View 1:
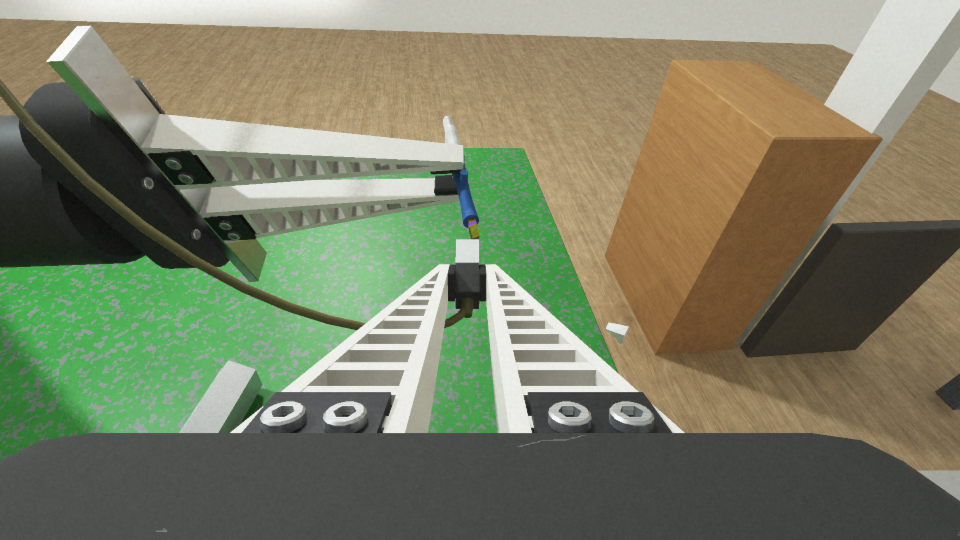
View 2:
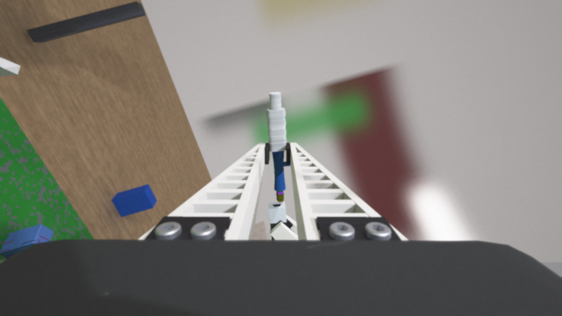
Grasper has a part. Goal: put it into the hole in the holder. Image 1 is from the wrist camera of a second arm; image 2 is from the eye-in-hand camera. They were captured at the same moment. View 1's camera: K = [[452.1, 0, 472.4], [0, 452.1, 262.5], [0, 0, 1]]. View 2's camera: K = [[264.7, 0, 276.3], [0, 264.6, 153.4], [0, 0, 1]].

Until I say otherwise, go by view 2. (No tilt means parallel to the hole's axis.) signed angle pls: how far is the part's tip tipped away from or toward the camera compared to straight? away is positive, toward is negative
+10°

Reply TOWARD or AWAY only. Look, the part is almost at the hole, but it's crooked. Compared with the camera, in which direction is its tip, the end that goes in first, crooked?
AWAY

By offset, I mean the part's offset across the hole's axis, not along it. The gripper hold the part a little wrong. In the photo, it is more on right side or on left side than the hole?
Right side

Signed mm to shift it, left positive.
2.8 mm

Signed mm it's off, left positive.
-2.8 mm

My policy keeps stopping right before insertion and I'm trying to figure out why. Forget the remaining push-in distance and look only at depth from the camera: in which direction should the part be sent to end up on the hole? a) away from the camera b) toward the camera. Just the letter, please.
b
